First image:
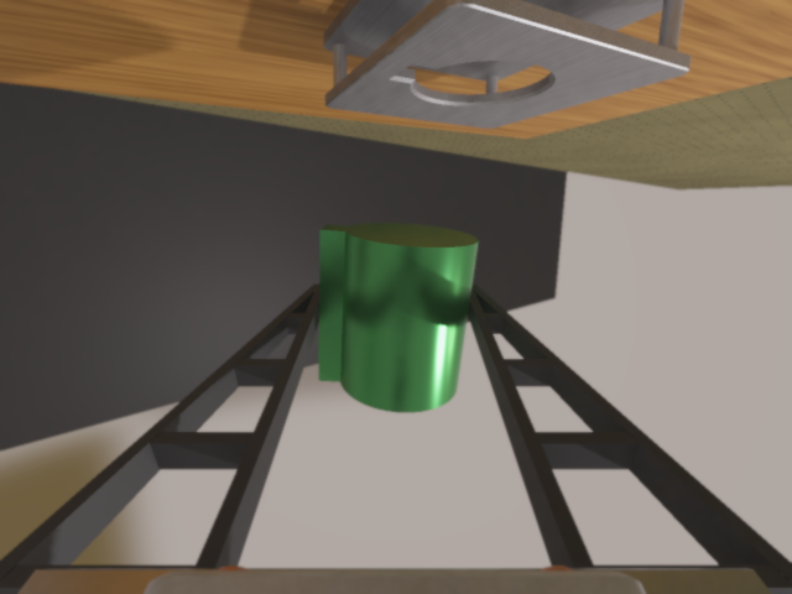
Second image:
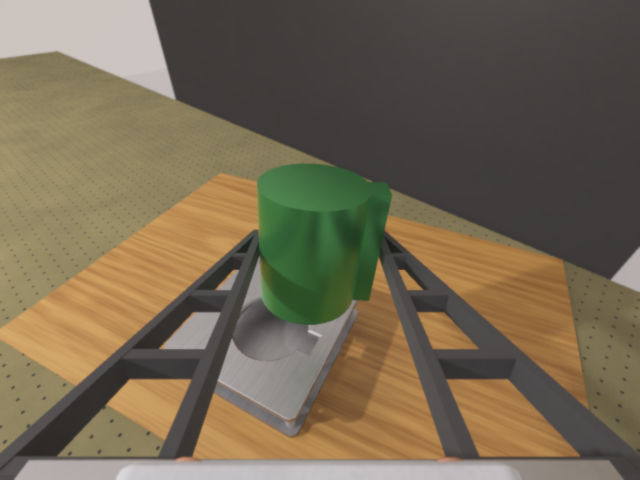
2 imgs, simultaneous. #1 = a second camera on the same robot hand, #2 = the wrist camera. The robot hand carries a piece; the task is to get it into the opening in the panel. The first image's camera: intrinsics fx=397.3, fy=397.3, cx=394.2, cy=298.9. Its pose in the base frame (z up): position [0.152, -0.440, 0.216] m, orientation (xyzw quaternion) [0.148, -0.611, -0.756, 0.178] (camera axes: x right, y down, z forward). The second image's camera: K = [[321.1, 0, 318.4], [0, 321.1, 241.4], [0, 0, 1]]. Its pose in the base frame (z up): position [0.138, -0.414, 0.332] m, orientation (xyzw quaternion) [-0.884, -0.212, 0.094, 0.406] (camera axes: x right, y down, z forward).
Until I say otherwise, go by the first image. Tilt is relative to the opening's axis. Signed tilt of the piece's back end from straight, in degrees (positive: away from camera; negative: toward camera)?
+6°
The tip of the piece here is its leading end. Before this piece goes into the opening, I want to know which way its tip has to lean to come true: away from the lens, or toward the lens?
Away from the lens
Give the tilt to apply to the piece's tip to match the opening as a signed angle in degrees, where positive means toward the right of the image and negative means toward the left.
-5°
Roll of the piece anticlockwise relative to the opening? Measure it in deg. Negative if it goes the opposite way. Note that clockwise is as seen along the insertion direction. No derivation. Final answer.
27
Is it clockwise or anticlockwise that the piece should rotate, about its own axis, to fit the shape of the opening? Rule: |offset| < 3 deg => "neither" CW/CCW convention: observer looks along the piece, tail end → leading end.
clockwise
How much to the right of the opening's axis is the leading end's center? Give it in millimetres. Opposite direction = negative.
-20.2
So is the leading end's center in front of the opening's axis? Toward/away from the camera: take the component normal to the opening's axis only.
yes
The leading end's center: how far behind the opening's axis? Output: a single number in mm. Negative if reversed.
-15.5
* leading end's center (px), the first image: [411, 233]
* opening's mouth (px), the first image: [480, 87]
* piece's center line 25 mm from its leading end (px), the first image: [404, 308]
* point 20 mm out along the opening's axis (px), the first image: [477, 153]
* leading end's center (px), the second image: [307, 289]
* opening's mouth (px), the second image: [271, 324]
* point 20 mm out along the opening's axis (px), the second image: [267, 302]
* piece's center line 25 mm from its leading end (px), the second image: [310, 243]
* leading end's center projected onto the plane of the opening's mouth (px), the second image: [308, 345]
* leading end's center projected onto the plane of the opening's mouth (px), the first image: [413, 72]
